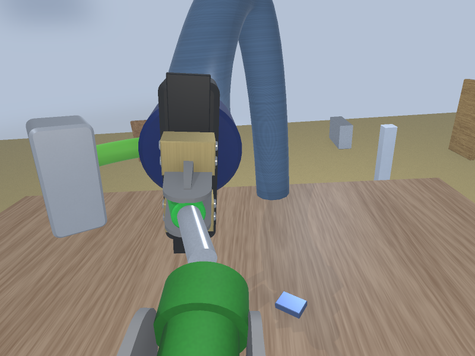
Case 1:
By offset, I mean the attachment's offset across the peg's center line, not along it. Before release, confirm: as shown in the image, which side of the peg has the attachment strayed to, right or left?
Left
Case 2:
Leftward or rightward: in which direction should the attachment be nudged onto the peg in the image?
Rightward
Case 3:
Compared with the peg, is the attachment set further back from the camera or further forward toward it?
Further forward
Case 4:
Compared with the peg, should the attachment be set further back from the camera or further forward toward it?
Further back
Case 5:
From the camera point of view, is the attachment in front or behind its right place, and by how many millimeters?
In front, 10.4 mm
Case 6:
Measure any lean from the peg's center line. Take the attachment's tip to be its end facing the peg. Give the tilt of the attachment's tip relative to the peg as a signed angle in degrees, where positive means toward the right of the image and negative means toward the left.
+18°
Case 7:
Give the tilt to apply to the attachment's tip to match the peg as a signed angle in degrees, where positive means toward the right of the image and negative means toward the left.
-18°
